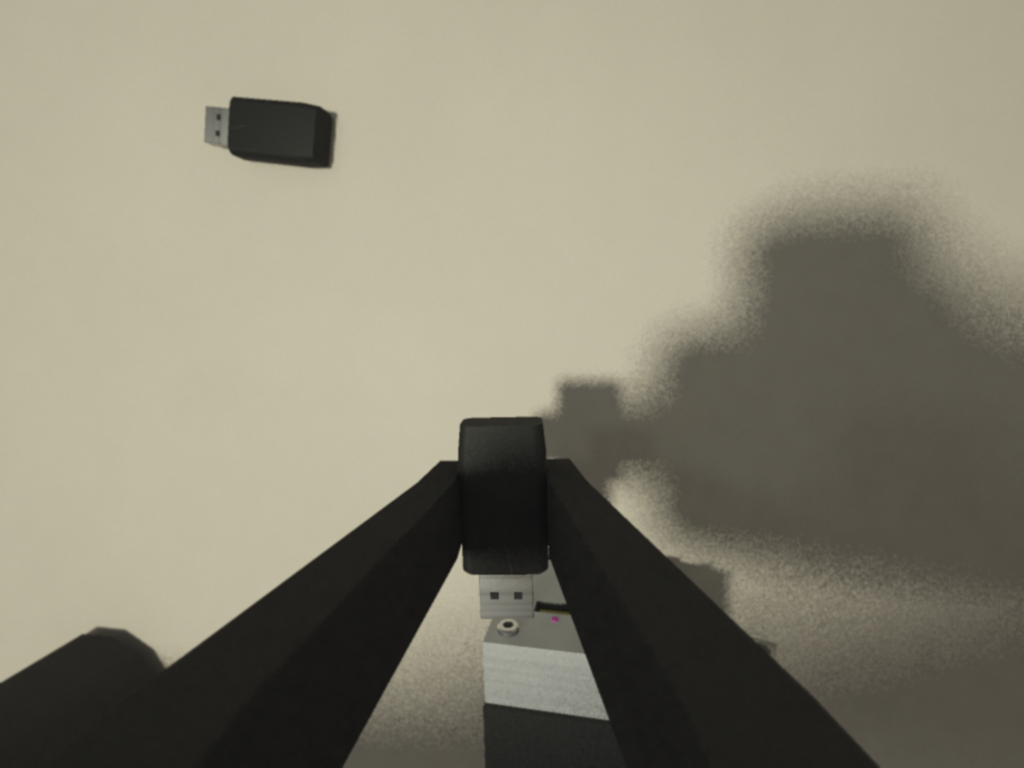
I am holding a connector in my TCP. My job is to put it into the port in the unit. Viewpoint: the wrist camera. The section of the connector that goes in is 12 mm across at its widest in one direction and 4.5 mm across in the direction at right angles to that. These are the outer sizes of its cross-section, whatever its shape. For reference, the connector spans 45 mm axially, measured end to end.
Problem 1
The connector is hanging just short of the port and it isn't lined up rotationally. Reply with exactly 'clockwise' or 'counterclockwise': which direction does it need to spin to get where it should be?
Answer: clockwise

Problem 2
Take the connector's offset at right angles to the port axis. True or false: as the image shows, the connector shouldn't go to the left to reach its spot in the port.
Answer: True

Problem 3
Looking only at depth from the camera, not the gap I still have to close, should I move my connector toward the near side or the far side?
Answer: Toward the far side.
